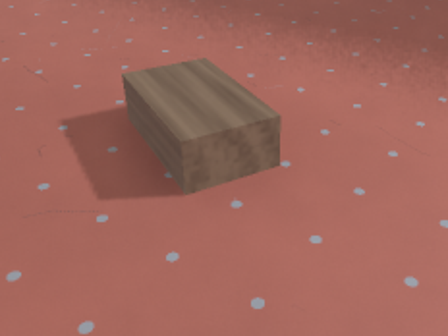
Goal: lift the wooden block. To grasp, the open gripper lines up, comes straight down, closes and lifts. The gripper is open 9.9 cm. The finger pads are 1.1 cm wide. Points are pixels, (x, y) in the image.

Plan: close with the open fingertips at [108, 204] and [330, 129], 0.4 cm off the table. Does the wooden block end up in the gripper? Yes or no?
Yes
